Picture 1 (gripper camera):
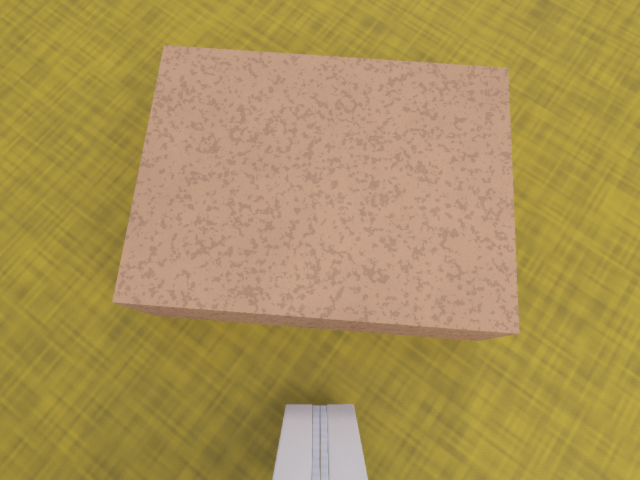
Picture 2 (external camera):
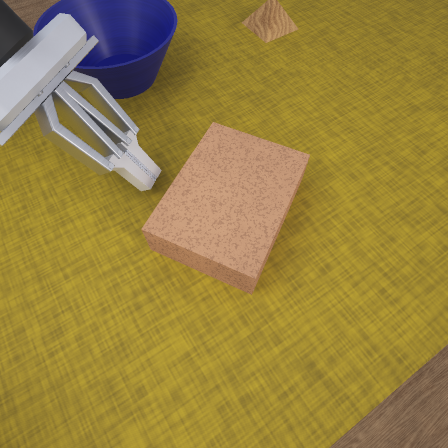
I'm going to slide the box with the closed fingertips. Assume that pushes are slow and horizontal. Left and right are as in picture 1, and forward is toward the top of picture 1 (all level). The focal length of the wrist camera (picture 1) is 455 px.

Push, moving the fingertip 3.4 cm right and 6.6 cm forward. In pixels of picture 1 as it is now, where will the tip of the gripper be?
(405, 245)

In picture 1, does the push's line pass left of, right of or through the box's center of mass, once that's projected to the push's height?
Right of it

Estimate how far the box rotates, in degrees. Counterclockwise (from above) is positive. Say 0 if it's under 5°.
25

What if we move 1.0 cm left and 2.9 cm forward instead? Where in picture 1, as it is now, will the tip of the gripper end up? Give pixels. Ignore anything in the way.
(293, 339)
